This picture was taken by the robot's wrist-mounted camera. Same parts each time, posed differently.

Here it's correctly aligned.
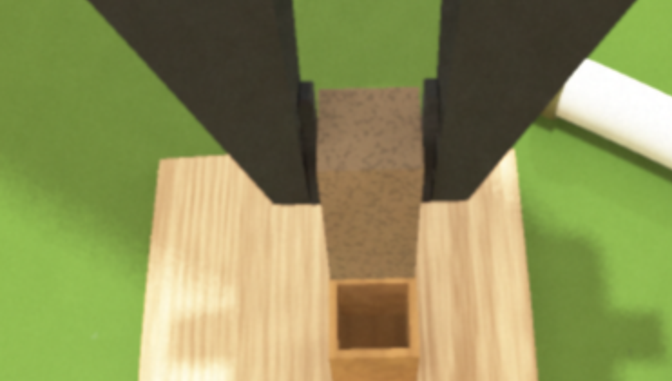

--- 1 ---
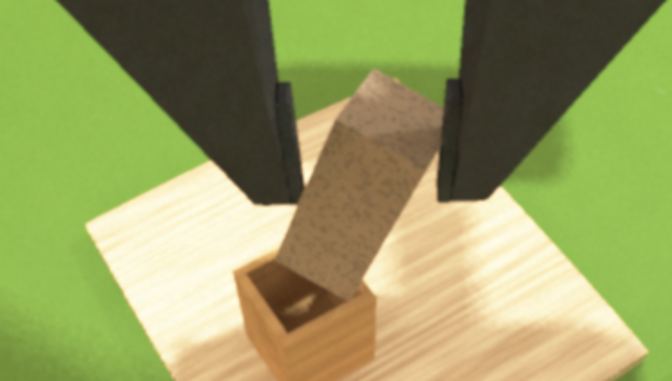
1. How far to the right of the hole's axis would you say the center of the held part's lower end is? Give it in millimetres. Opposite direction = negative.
+4.7
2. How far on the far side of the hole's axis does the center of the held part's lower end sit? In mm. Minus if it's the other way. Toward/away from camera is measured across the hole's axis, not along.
+2.3
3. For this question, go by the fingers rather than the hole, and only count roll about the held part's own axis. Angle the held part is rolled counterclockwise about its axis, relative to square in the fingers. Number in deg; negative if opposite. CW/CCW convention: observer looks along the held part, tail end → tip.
-24
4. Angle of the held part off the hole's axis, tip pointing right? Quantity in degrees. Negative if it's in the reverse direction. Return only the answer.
-19
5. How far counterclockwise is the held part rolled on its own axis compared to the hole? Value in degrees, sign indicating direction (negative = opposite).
+34
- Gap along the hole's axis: 4.8 mm

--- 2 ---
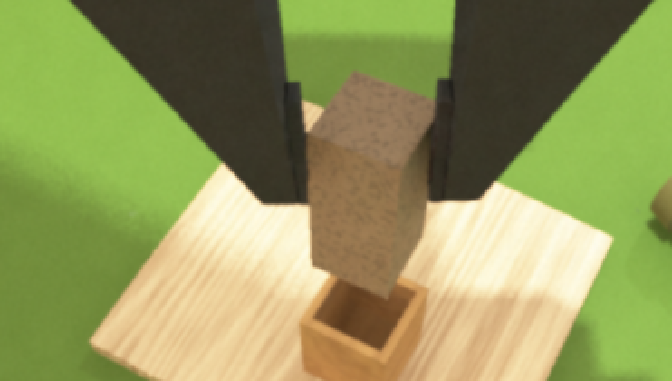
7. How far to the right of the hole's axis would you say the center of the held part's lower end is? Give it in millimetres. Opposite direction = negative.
0.0
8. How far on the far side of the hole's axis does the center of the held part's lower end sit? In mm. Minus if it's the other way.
0.0
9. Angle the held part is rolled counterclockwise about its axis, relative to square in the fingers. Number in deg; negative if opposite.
-27
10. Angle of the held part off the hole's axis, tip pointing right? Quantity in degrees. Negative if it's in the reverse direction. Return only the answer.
-1
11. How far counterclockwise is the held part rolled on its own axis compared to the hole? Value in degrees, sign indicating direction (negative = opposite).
+2
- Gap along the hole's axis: 18.4 mm

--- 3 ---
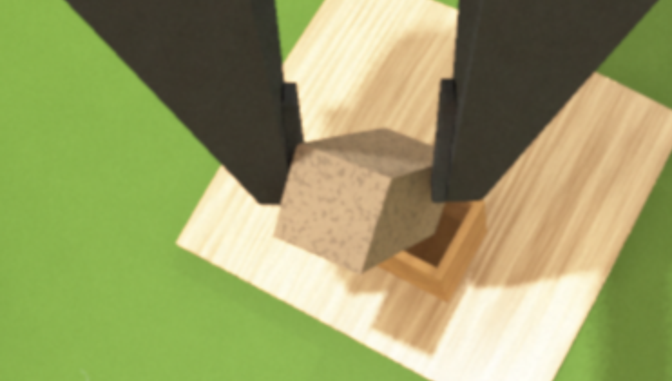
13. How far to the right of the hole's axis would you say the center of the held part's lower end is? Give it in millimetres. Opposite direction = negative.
0.0
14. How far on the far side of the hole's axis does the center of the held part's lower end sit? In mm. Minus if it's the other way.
0.0
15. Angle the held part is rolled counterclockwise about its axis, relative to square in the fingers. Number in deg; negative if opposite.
-19
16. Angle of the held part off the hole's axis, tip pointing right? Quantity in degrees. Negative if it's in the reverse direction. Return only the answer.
+21
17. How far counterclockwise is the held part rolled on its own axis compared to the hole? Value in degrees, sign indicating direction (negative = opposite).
+4
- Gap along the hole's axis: 22.6 mm

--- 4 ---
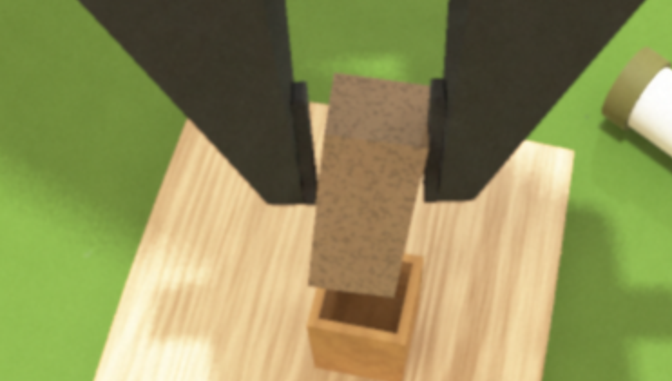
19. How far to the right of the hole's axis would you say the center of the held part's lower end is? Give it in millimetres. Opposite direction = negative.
-1.8
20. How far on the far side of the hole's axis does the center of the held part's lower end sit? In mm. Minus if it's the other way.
-0.6
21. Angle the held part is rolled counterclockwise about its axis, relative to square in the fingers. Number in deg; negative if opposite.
-5
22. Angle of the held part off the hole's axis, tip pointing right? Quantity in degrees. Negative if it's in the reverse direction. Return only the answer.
-8
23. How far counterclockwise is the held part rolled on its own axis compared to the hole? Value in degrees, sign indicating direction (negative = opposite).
+8
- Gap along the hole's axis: 13.4 mm

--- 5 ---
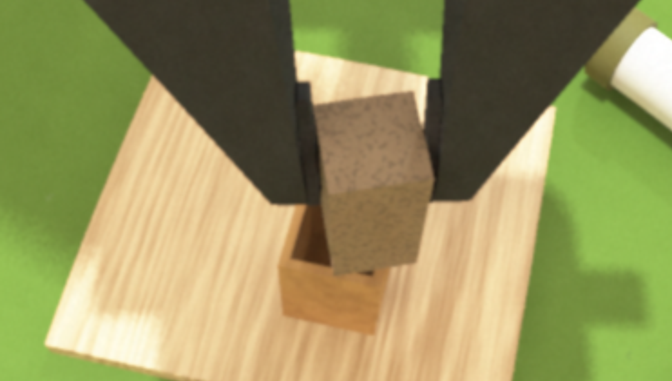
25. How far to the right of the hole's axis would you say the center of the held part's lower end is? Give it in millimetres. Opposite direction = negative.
+4.6
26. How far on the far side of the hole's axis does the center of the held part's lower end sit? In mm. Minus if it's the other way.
-1.1
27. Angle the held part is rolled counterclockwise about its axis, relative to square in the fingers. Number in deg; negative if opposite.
+9
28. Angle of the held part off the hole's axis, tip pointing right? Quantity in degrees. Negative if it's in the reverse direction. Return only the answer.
+1
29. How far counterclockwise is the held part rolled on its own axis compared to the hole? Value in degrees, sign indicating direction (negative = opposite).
+23
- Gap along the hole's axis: 2.7 mm

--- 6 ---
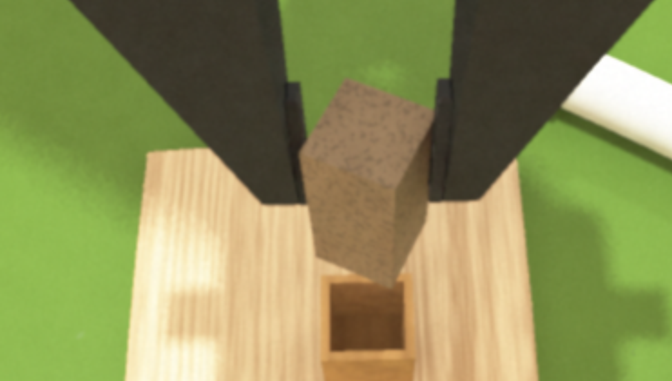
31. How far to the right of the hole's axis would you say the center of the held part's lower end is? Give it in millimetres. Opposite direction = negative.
+1.2
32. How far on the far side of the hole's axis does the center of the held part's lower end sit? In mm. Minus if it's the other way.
+3.8
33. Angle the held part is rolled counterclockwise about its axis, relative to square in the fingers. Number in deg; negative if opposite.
-26
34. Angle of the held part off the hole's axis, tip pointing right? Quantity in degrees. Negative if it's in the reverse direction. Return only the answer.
0
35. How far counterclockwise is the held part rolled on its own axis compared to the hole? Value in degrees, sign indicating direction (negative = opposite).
-26
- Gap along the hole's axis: 23.6 mm

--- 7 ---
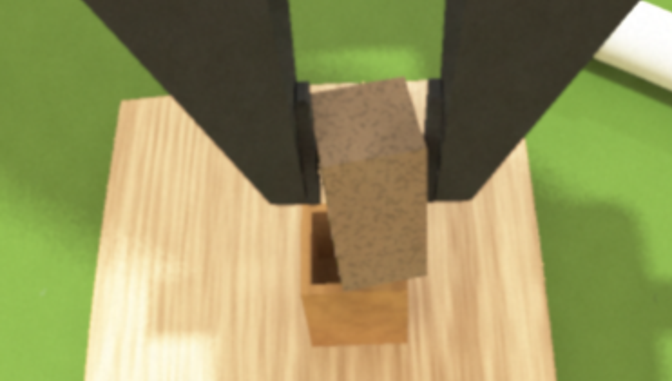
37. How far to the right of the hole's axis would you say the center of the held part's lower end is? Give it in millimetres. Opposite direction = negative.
+4.0
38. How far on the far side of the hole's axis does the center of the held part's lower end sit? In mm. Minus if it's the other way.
-1.6
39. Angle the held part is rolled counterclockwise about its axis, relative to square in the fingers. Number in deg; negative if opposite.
+10
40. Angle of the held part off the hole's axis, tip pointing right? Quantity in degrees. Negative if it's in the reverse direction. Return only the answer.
+2
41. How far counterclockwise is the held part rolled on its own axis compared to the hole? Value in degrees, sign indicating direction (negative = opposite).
+9
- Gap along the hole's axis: 1.2 mm
